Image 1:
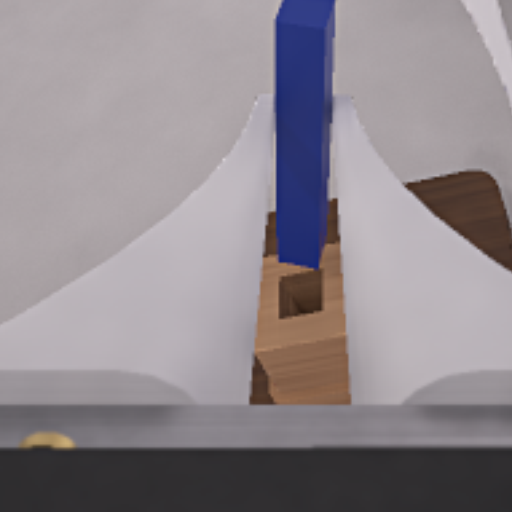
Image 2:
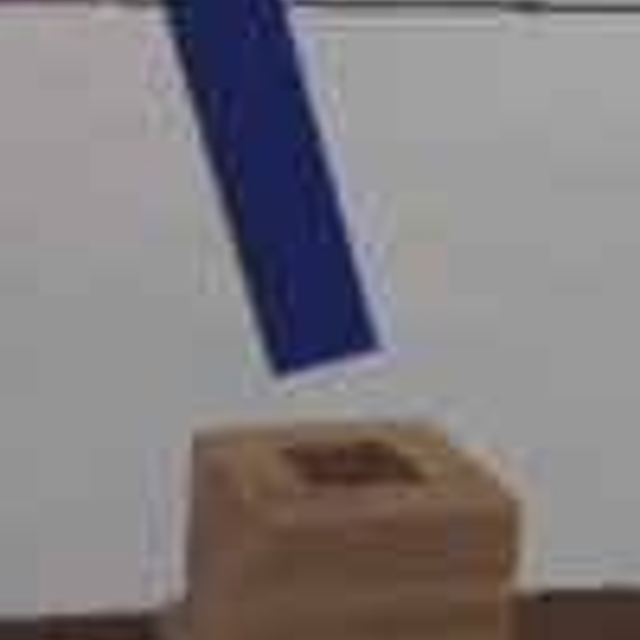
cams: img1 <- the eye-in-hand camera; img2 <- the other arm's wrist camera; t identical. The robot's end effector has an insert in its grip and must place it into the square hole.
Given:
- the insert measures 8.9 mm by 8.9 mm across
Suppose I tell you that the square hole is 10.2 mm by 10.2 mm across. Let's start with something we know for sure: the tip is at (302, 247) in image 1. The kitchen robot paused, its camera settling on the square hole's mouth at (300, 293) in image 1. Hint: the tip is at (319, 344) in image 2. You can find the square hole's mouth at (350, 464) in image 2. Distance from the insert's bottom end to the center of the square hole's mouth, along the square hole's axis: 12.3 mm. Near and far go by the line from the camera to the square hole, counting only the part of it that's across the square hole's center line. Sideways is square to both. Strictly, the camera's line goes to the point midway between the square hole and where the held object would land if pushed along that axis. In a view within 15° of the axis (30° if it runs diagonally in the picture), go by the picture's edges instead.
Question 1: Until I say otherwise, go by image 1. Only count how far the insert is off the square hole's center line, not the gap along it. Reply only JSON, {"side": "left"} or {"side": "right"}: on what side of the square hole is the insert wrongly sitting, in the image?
{"side": "right"}
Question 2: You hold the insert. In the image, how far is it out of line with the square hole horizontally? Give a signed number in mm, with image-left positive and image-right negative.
-5 mm
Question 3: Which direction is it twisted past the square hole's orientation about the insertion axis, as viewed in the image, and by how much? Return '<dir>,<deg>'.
clockwise,12
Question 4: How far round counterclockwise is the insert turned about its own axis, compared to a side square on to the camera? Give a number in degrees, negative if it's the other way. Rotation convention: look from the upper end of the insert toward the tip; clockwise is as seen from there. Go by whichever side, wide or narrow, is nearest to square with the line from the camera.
-12
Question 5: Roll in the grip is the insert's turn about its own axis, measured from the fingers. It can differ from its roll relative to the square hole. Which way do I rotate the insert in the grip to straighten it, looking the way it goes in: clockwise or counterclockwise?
counterclockwise
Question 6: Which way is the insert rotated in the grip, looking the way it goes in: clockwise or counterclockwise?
clockwise
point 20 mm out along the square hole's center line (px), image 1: (270, 240)
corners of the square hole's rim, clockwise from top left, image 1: (279, 276), (322, 268), (323, 311), (278, 319)
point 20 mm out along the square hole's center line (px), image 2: (366, 247)
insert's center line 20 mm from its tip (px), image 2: (258, 132)
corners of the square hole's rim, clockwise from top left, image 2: (274, 447), (386, 441), (429, 482), (312, 488)
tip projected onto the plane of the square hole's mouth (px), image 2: (310, 476)
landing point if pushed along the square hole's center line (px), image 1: (319, 279)
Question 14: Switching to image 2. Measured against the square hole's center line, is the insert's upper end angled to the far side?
no
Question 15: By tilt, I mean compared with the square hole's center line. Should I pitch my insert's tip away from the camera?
No.
